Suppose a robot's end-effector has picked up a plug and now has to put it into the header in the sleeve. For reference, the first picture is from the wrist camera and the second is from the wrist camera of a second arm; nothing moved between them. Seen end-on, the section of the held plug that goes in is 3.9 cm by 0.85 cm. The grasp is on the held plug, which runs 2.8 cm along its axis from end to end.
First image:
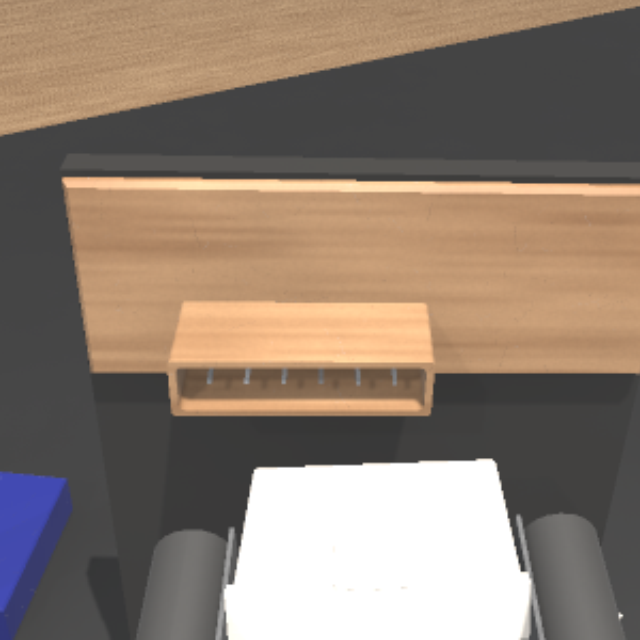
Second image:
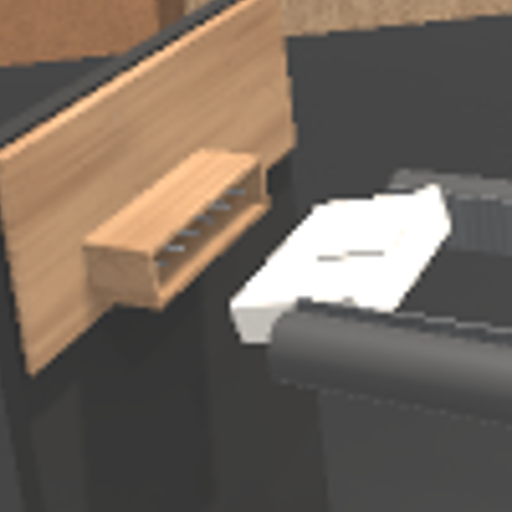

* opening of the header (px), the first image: [302, 389]
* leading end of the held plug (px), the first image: [375, 485]
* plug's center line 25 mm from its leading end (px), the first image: [378, 602]
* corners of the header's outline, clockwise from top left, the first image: [175, 367], [427, 368], [423, 410], [179, 410]
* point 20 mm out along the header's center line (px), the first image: [296, 492]
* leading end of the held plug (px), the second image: [283, 270]
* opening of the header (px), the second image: [213, 228]
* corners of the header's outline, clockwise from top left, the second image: [153, 254], [260, 162], [265, 205], [160, 302]
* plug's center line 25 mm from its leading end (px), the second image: [393, 260]
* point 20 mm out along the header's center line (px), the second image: [308, 240]
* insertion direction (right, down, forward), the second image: [-0.89, -0.02, 0.46]
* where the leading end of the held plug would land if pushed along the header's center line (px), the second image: [252, 265]
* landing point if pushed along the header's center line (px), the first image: [374, 451]
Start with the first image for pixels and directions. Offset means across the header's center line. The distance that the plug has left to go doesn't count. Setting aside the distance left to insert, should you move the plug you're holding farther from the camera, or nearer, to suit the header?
Nearer
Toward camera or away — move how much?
14.3 mm toward the camera.
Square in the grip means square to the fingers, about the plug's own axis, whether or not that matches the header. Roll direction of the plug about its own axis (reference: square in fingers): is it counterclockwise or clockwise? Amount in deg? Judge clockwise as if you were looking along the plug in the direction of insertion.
0 deg
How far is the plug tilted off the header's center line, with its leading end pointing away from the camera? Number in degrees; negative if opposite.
13
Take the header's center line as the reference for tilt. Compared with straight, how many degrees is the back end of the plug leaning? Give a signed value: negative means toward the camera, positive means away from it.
-13°
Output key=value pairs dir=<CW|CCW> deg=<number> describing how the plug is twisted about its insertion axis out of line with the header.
dir=CCW deg=3
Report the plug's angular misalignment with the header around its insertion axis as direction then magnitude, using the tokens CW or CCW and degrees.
CCW 3
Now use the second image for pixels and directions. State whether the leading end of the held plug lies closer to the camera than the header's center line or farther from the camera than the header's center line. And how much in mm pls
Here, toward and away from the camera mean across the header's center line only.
farther, 17.6 mm
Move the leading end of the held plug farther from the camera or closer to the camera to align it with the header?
closer
